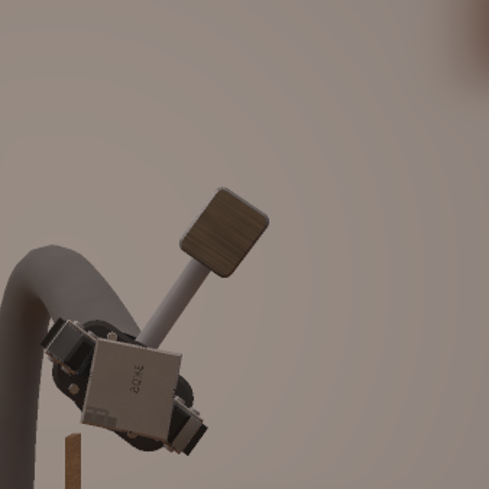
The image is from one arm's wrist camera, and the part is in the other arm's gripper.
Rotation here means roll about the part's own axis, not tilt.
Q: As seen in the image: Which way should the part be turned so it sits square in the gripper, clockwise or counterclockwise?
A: Clockwise
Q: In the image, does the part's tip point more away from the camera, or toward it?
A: Toward
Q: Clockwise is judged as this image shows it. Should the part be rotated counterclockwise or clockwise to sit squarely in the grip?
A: Clockwise
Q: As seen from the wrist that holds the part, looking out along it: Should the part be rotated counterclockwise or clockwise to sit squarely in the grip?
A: Counterclockwise
